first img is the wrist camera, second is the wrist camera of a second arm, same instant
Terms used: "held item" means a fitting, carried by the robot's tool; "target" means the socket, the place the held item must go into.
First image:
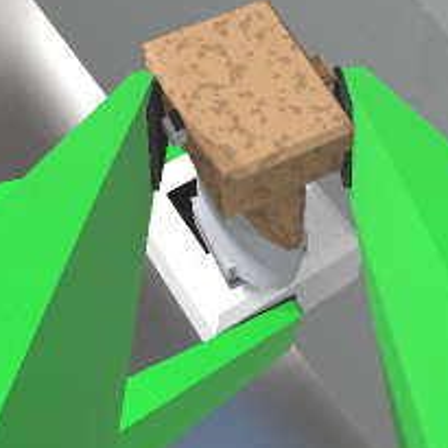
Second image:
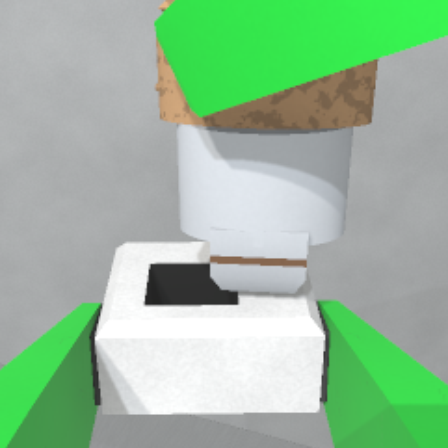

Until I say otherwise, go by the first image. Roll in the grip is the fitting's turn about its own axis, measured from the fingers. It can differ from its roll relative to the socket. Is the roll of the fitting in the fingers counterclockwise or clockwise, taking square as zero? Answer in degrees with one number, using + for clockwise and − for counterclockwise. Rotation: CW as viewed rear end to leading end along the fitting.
-25
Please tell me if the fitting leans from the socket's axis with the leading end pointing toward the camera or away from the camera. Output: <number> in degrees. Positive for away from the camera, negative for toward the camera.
0
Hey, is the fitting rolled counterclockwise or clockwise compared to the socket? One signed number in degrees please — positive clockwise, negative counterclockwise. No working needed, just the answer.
7
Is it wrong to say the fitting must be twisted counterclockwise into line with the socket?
No
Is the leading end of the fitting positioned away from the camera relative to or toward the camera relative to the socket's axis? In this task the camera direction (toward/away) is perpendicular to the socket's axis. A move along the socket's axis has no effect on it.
toward
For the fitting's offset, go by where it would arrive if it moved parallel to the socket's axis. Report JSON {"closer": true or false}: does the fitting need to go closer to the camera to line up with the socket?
{"closer": false}
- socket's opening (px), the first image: (220, 203)
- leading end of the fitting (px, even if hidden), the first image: (249, 246)
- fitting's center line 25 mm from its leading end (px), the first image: (248, 182)
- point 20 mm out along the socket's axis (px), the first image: (216, 151)
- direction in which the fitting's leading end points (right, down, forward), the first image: [0.02, 0.63, 0.78]
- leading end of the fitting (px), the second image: (259, 275)
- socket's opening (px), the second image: (192, 283)
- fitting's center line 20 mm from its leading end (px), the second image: (262, 174)
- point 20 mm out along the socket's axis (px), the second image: (189, 184)
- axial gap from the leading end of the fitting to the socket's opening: 2.0 mm
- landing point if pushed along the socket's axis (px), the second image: (259, 284)
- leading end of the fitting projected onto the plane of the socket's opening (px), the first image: (249, 251)
